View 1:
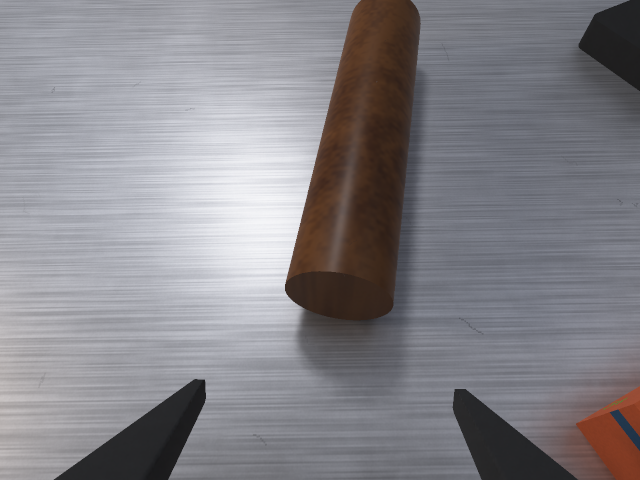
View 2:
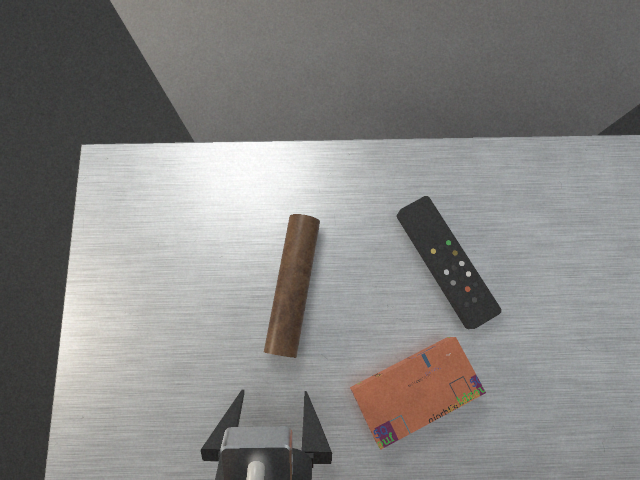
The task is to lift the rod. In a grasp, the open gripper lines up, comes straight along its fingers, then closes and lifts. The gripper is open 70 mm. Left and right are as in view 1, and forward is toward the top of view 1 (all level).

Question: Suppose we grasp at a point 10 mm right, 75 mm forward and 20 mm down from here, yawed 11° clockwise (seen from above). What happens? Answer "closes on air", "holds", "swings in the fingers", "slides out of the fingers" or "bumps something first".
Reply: holds
